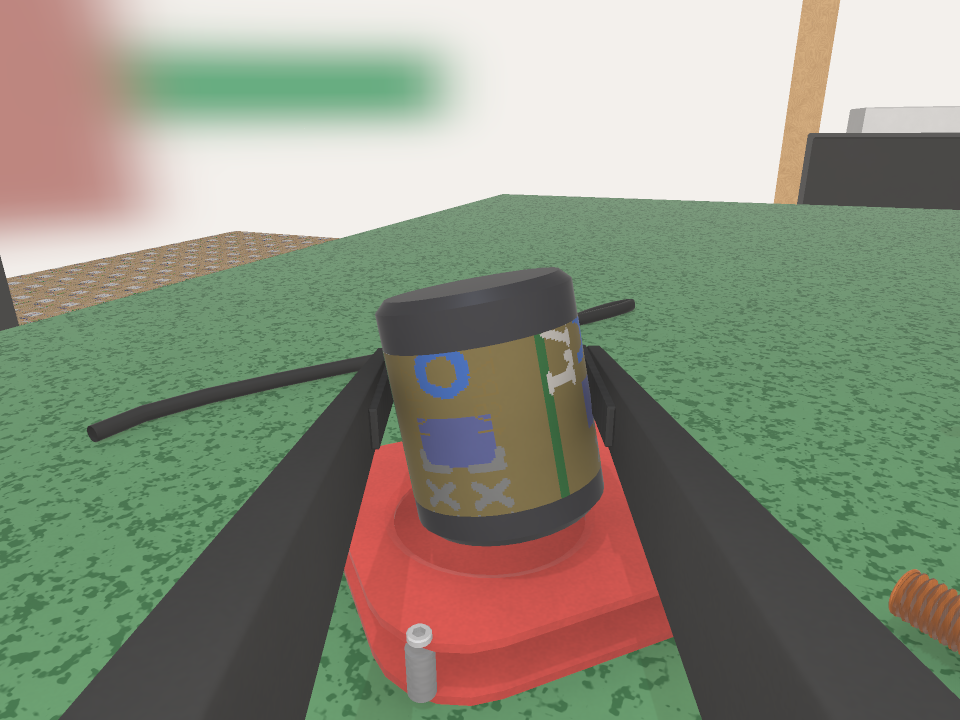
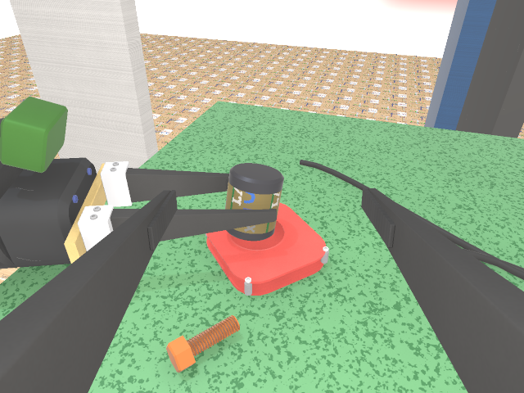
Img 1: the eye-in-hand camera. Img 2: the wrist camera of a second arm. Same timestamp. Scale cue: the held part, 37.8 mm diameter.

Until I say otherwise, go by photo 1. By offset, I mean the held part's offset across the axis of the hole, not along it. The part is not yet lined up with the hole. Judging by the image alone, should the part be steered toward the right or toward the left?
Toward the left

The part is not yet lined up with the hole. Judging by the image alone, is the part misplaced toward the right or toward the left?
Toward the right

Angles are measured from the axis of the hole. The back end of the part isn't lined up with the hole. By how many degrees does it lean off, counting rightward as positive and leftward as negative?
-10°

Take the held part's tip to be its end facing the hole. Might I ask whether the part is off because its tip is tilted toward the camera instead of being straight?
Yes

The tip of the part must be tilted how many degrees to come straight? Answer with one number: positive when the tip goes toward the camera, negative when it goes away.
-9°

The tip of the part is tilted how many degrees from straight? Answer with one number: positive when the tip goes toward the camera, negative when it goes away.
+9°

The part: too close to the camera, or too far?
Too close

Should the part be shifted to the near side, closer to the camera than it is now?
No
